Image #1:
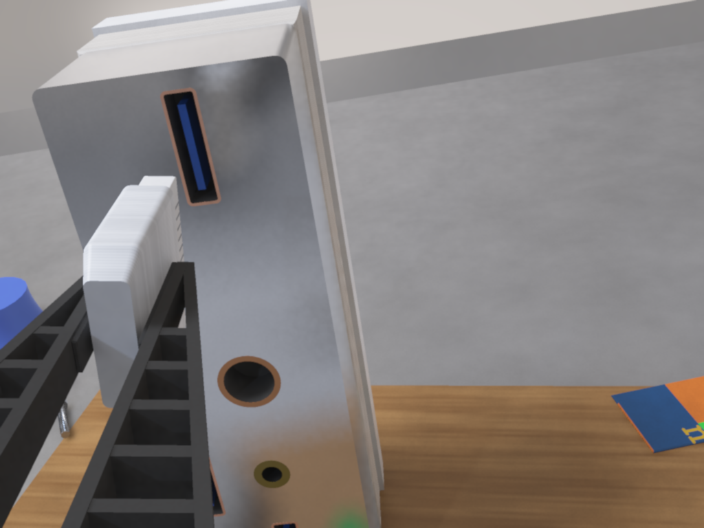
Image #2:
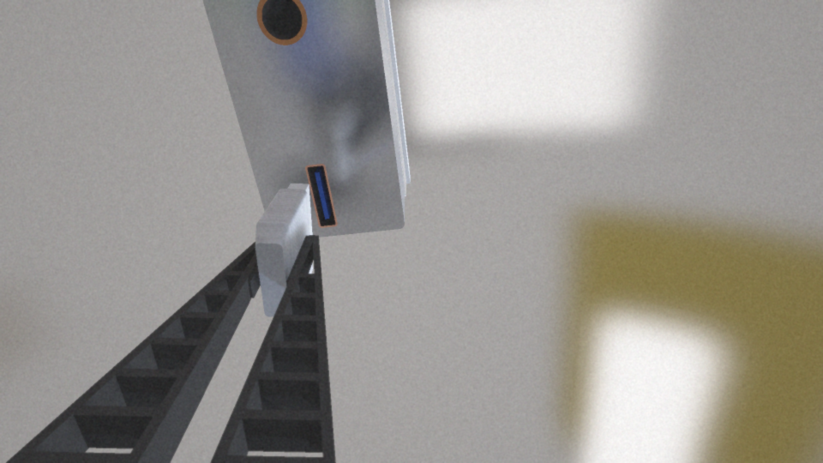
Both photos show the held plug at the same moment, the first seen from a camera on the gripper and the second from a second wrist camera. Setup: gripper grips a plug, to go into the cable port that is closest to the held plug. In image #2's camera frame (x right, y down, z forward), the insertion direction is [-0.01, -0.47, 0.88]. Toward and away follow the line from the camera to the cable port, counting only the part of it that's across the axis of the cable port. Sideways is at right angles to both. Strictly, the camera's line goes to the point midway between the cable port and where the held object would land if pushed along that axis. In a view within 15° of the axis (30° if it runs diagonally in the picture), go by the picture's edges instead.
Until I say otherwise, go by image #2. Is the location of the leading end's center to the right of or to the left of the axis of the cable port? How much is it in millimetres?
Left, 3.7 mm
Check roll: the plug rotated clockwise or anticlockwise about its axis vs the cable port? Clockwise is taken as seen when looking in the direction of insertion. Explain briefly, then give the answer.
Across its leading end, its midline runs from (293, 218) to (311, 219)
Matched to the cable port, that would run from (293, 220) to (311, 218)
So it's rolled about 9° clockwise
So: Clockwise
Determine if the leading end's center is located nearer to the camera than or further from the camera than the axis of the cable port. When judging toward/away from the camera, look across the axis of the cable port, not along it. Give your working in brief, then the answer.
Image #2: leading end at (302, 219), cable port at (321, 196)
Image #1: leading end at (166, 238), cable port at (191, 149)
Let g be the gap along the axis, d the offset away from image #2's camera, and s the offset to the right in image #2
s ≈ -3.7 mm
In image #2 it looks 11.3 mm out along the axis: 0.43 g + 0.9 d + 0.02 s = 11.3
In image #1 it looks 20.8 mm out along the axis: 0.38 g - 0.92 d + 0.08 s = 20.8
Solving: g = 39.9 mm, d = -6.4 mm
So: Nearer
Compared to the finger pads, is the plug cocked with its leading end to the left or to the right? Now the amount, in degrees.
0°
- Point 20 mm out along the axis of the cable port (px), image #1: (177, 176)
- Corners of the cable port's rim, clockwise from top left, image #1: (162, 94), (192, 90), (218, 200), (190, 203)
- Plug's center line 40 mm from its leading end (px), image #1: (122, 333)
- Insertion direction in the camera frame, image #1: [-0.01, -0.47, 0.88]
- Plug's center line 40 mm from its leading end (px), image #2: (276, 273)
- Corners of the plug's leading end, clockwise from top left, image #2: (290, 183), (309, 183), (313, 252), (296, 252)
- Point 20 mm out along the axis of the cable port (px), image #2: (314, 214)
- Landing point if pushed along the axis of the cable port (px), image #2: (319, 182)
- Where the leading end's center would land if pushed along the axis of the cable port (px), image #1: (196, 174)
